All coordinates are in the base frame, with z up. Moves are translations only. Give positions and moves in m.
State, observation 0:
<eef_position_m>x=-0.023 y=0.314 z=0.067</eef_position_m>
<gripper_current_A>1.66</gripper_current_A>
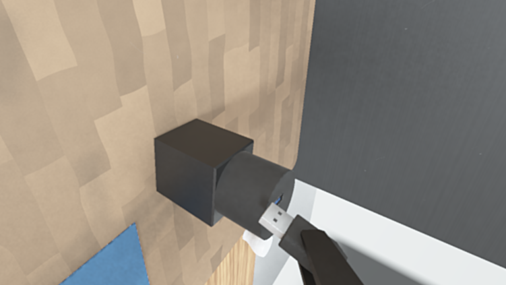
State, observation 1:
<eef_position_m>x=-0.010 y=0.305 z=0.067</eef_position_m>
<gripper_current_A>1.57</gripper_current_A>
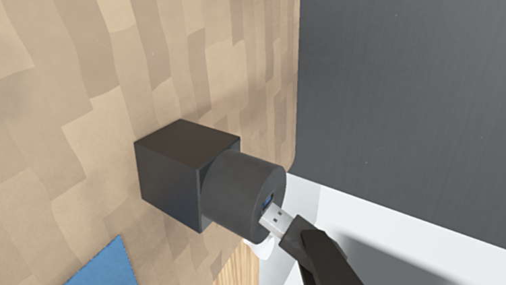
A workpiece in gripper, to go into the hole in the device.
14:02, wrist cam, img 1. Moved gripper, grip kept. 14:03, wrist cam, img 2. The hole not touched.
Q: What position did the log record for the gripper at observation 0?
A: x=-0.023 y=0.314 z=0.067
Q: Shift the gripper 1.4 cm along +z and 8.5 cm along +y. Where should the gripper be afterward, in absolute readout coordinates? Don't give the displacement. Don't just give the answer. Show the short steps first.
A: Now at x=-0.010 y=0.305 z=0.067
Move by x=0.000 y=0.085 z=0.014
x: -0.010 + 0.000 = -0.010
y: 0.305 + 0.085 = 0.390
z: 0.067 + 0.014 = 0.081
Answer: x=-0.010 y=0.390 z=0.081
